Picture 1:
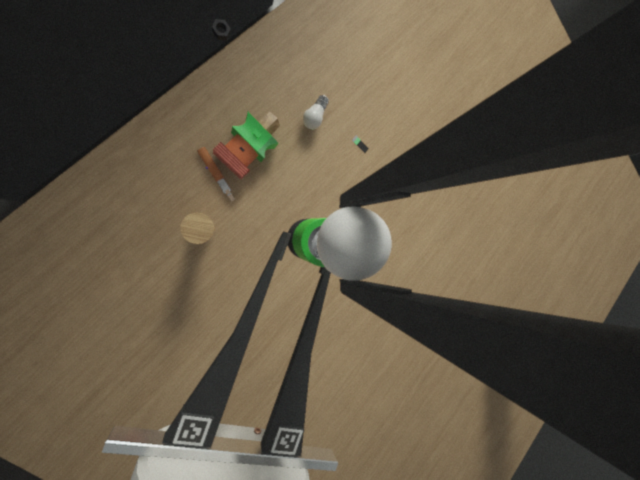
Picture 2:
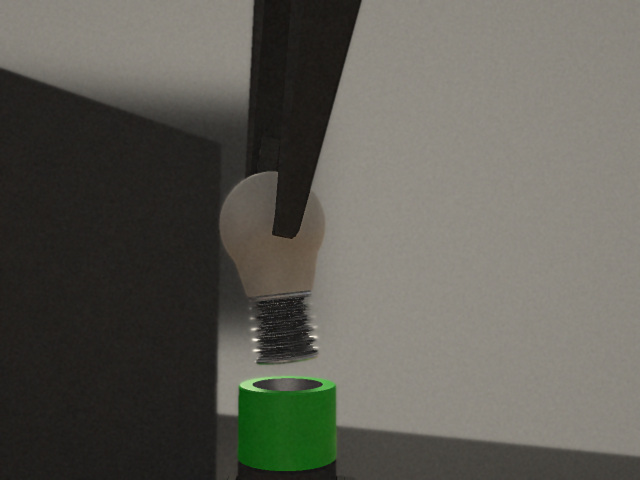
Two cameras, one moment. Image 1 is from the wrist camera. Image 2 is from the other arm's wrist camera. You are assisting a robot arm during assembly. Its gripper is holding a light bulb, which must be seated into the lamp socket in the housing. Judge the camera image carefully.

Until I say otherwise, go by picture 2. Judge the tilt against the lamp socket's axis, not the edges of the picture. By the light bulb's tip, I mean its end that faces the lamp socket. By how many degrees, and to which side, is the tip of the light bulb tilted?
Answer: 7° to the right
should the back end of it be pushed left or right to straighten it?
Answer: right
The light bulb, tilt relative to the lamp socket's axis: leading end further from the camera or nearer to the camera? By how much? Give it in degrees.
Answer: nearer, 3 degrees
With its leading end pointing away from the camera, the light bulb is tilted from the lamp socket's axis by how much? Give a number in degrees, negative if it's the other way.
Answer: -3
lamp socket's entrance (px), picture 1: (324, 242)
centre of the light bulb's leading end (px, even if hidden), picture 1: (328, 243)
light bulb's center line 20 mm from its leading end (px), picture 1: (341, 243)
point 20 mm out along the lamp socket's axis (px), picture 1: (340, 245)
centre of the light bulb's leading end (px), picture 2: (287, 360)
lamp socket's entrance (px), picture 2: (287, 384)
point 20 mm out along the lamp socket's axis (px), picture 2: (288, 305)
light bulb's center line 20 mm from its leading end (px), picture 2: (279, 281)
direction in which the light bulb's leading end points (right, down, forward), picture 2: [0.11, 0.99, -0.07]
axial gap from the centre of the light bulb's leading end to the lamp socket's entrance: 6.1 mm
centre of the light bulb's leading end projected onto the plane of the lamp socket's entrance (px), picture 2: (287, 384)
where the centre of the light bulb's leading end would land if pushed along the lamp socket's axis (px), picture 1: (324, 243)
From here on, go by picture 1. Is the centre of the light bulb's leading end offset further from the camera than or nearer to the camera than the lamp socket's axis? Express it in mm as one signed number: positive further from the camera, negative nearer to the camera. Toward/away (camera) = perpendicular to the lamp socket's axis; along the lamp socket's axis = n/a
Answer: -0.1
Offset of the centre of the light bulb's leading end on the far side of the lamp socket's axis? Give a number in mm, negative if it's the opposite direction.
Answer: -0.1
